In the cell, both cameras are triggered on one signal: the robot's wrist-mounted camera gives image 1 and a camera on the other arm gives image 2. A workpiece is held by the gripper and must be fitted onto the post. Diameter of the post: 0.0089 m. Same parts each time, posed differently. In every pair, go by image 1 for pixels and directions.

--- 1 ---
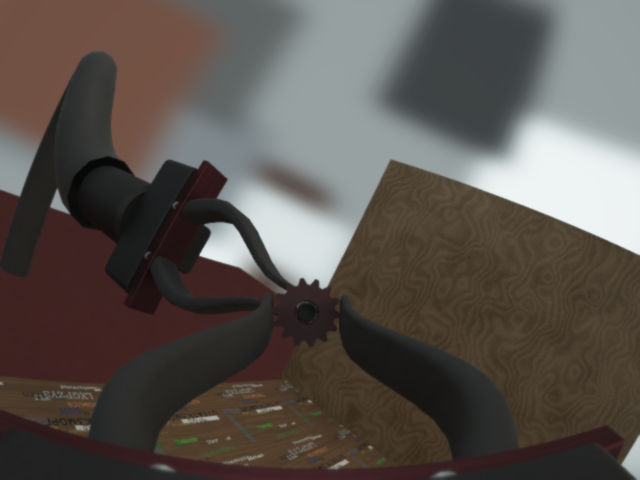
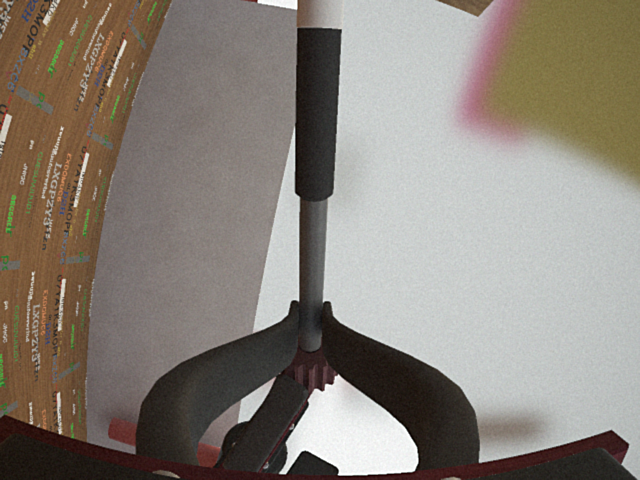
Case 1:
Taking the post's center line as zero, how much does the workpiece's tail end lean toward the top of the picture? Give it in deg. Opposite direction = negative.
0
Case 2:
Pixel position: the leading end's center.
x=306, y=312
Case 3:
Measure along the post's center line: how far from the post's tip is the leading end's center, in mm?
0.2 mm

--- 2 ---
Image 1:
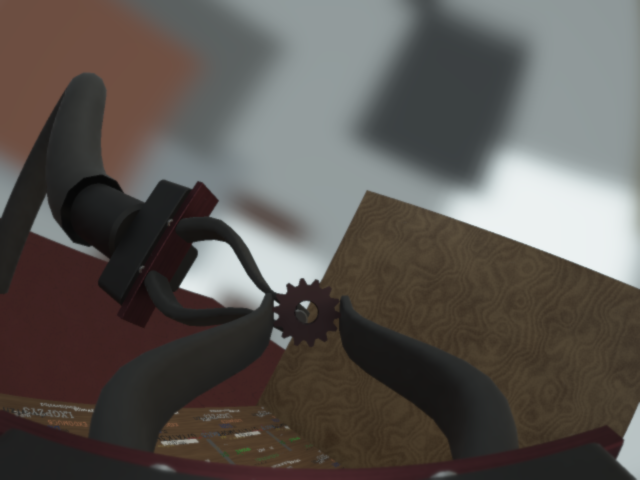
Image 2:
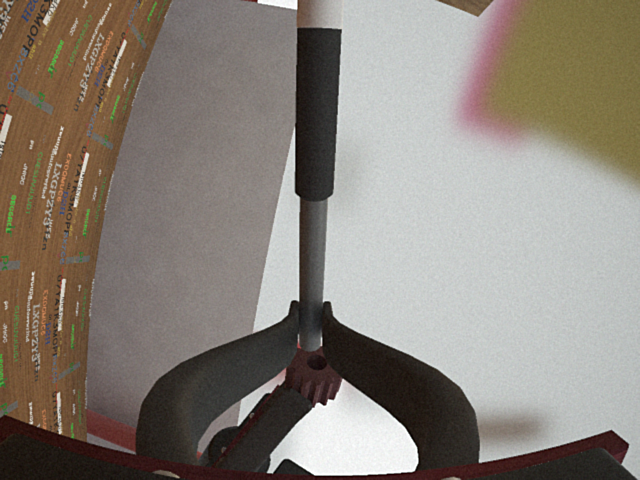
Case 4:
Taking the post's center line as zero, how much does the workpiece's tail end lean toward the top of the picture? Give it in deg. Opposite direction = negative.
-5
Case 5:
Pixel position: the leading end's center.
x=306, y=312
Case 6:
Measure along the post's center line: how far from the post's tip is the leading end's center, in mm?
13.1 mm

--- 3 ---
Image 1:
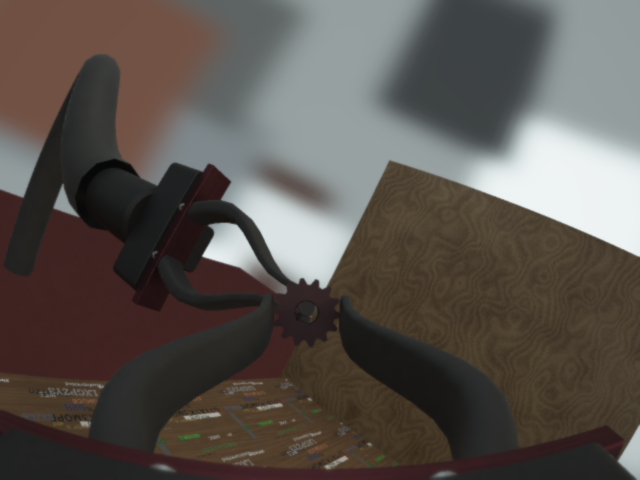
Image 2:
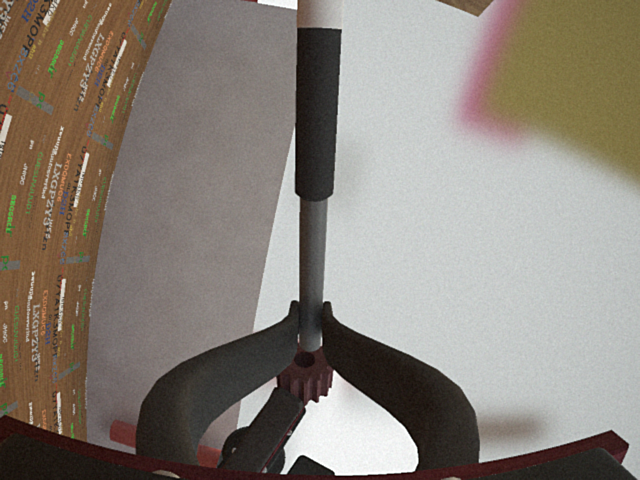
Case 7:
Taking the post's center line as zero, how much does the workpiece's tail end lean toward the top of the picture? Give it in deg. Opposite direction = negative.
0
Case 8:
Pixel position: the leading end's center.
x=306, y=312
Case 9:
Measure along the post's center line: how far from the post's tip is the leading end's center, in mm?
10.7 mm

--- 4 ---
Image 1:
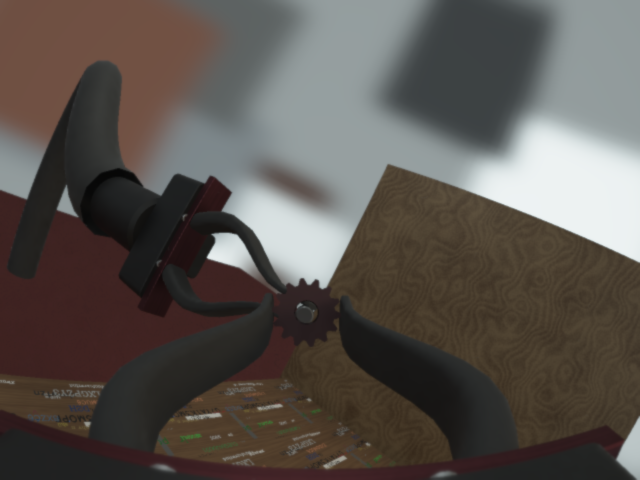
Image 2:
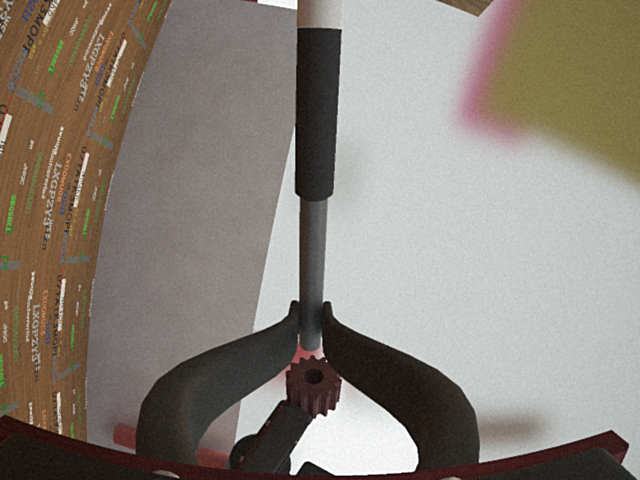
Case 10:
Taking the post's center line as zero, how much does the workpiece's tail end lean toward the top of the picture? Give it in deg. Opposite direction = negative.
0
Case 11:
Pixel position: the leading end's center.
x=306, y=312
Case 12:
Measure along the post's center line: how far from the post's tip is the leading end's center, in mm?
21.6 mm

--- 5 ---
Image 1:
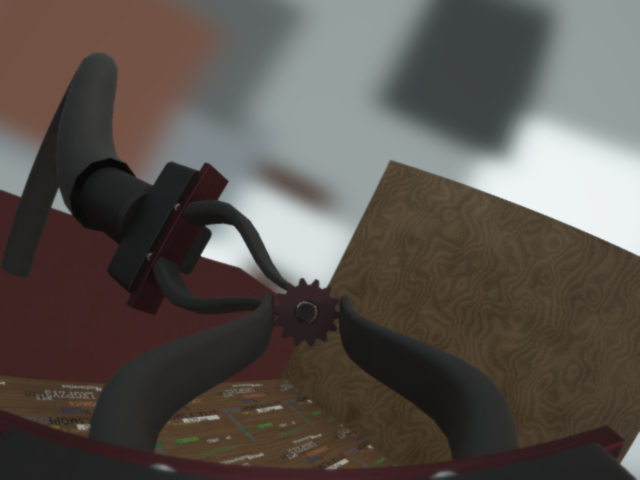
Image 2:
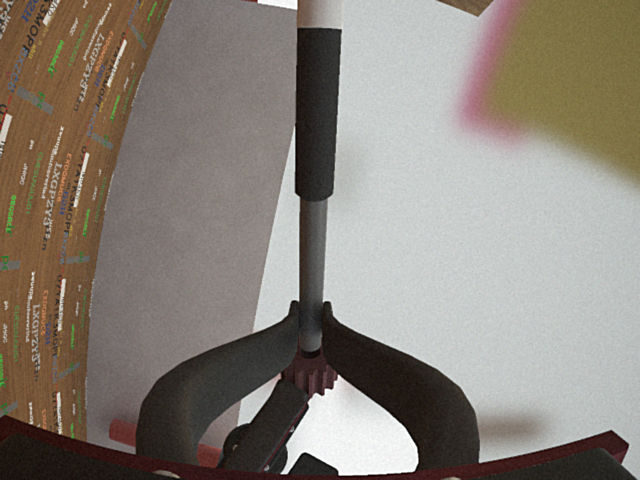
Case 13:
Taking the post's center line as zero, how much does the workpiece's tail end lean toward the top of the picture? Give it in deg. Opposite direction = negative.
0
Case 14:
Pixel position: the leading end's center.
x=306, y=312
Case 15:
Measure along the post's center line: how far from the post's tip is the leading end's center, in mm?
3.7 mm

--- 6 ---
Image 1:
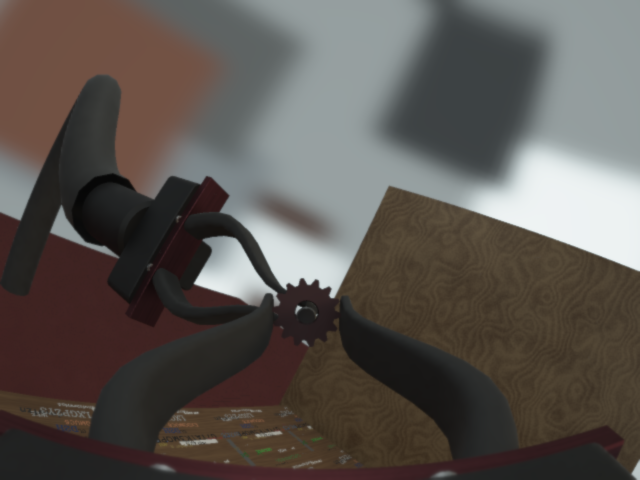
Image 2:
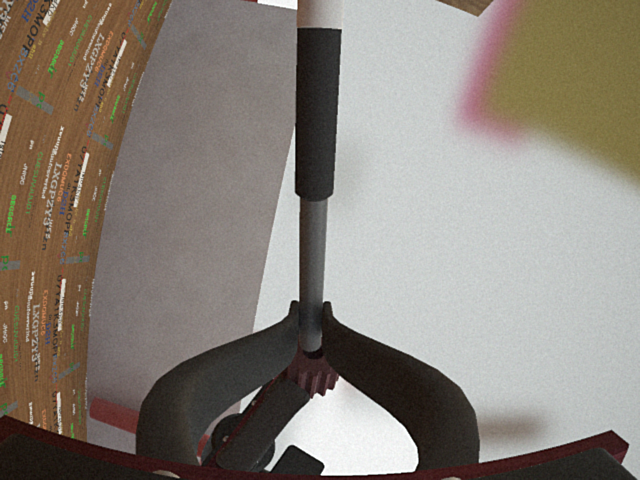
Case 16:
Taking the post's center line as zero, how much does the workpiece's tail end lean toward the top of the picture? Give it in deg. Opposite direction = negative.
-5
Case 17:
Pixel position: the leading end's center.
x=306, y=312
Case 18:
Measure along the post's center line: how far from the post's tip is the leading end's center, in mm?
3.1 mm
